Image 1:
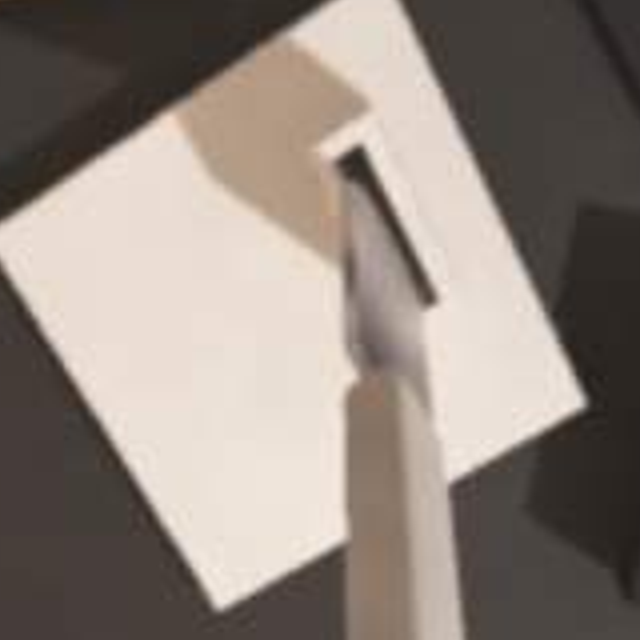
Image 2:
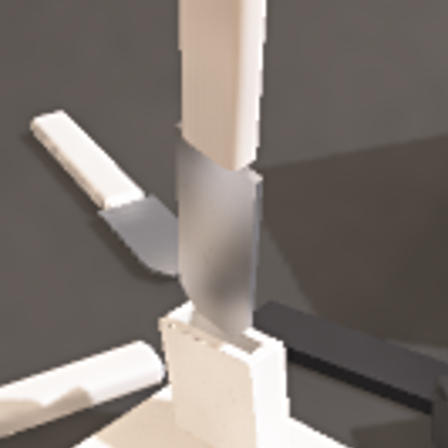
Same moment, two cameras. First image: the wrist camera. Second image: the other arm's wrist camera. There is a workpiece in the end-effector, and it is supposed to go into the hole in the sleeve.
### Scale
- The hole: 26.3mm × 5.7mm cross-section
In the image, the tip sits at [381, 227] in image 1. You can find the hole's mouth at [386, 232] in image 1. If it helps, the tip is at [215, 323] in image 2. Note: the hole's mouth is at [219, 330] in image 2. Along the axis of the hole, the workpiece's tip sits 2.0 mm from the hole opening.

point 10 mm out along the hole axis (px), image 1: [387, 239]
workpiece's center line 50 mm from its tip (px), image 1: [391, 395]
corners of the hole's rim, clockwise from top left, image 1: [329, 161], [361, 140], [441, 301], [410, 320]
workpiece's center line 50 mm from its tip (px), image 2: [218, 172]
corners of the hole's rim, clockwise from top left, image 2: [176, 318], [191, 308], [265, 344], [249, 354]
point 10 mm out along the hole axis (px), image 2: [215, 297]
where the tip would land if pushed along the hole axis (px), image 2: [215, 329]
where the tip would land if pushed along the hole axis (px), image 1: [381, 226]
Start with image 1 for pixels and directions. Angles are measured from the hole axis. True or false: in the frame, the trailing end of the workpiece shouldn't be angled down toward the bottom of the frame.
True
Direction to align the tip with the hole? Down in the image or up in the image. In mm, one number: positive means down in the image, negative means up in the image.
0.9
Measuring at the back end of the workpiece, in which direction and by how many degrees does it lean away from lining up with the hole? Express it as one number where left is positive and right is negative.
-1.7°
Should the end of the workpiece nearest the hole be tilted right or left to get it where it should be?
right
